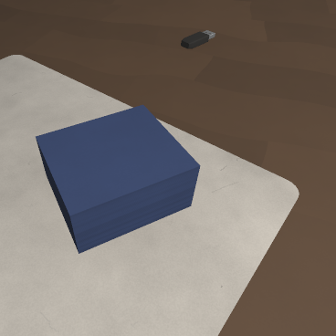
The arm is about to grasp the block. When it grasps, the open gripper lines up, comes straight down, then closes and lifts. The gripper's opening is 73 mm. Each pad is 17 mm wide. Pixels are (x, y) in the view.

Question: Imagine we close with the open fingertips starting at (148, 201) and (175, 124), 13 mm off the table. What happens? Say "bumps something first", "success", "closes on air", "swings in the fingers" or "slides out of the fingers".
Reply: bumps something first
